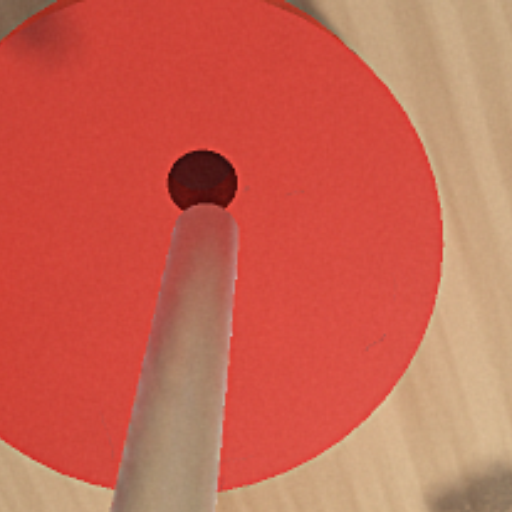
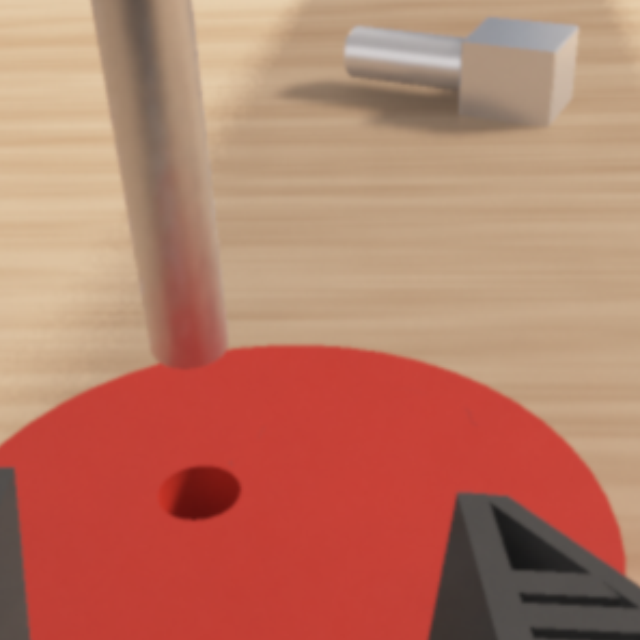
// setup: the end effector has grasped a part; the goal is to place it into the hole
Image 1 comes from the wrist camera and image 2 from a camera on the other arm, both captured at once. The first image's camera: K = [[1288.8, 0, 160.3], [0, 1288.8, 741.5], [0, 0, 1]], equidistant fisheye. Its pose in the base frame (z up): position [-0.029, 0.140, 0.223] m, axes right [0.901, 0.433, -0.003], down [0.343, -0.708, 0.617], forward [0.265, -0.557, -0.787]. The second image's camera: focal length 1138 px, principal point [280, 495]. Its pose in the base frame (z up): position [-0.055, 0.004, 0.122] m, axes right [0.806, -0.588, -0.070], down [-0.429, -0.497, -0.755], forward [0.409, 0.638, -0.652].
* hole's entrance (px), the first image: [202, 183]
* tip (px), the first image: [206, 234]
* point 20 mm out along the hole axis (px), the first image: [206, 216]
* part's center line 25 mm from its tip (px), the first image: [195, 302]
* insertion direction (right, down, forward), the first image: [0.00, -0.62, 0.79]
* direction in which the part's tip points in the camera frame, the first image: [0.08, -0.66, 0.75]
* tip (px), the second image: [189, 343]
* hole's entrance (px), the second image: [199, 492]
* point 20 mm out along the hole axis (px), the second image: [179, 360]
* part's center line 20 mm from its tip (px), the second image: [167, 186]
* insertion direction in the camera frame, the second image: [0.07, 0.75, 0.65]
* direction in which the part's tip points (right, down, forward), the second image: [0.05, 0.69, 0.72]
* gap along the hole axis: 2.28 cm
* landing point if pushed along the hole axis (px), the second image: [211, 496]
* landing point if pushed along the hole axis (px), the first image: [201, 195]
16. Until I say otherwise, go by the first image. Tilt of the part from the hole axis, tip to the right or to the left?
right
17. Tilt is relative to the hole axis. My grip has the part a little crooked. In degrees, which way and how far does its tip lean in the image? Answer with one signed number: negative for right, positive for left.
-4°
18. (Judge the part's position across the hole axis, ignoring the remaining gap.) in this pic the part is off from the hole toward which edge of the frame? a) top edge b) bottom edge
b
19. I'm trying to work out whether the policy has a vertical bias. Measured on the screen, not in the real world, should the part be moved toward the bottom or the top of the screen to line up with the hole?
Top
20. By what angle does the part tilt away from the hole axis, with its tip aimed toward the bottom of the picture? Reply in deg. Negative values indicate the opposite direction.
-3
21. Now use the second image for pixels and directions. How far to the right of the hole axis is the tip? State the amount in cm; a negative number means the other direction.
0.15
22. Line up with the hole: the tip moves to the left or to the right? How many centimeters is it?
left, 0.15 cm
